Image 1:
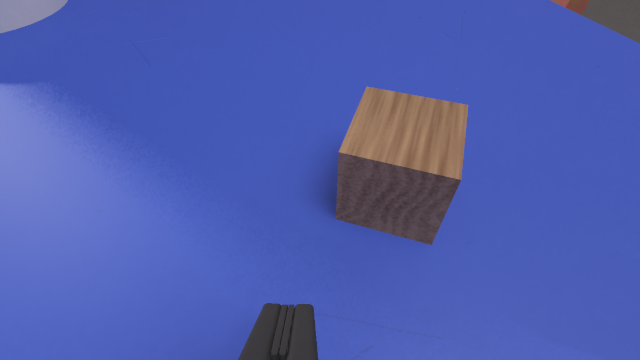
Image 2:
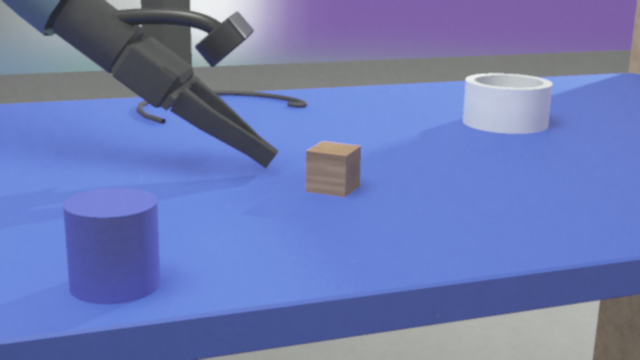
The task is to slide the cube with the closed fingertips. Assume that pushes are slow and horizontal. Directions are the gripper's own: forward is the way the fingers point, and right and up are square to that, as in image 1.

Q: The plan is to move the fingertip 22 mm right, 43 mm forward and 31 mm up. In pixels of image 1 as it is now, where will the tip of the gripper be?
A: (362, 182)

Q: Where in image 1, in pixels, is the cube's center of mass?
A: (398, 165)

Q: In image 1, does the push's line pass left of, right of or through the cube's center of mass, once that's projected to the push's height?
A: Left of it

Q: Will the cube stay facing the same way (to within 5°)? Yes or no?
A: No

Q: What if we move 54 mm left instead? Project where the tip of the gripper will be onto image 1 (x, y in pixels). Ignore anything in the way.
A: (90, 327)
